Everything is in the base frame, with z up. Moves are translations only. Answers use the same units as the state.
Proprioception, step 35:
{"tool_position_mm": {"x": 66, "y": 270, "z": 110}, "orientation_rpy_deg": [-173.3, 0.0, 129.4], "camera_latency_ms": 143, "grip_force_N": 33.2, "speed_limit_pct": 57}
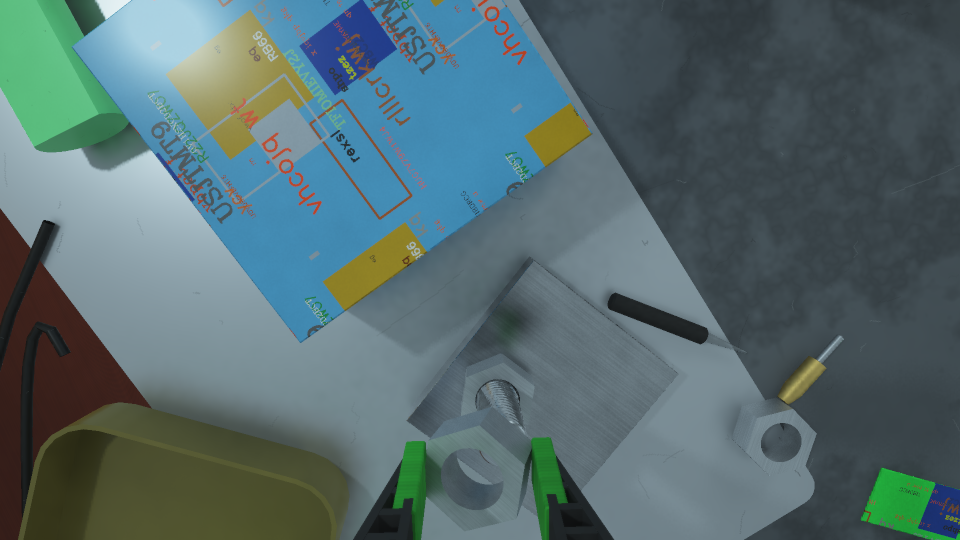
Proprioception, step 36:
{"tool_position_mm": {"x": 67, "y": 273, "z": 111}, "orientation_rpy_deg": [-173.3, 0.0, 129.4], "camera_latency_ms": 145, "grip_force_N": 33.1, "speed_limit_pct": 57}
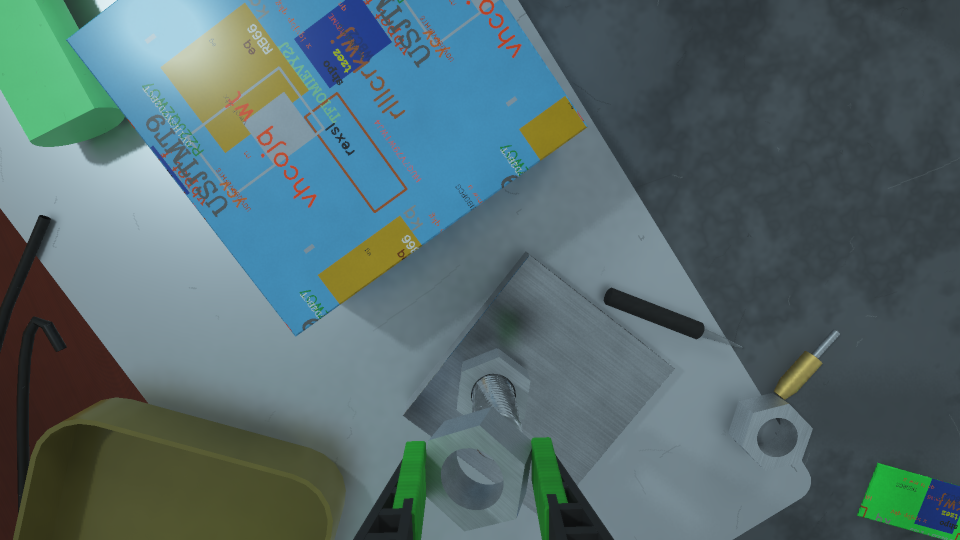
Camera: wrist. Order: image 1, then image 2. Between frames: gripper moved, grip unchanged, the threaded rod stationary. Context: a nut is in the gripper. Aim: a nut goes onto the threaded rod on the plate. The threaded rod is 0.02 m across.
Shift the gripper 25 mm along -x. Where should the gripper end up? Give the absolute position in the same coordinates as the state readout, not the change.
{"x": 42, "y": 273, "z": 111}

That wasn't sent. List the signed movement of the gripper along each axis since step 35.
{"x": 1, "y": 3, "z": 1}

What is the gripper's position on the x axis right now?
67
